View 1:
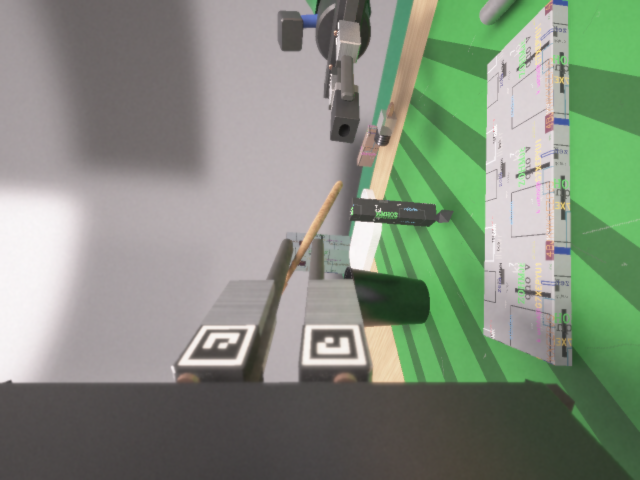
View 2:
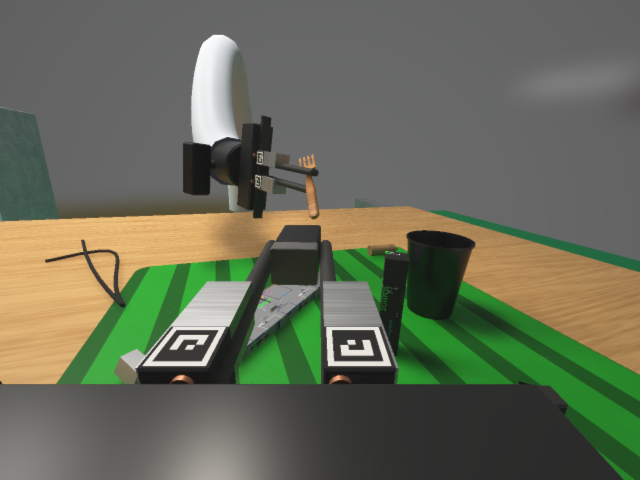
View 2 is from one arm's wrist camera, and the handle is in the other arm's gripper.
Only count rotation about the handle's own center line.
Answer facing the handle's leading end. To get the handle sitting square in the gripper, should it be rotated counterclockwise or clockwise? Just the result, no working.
clockwise

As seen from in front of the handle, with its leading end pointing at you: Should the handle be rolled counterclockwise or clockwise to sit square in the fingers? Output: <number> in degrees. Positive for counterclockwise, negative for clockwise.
-27

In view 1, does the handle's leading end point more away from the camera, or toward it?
away
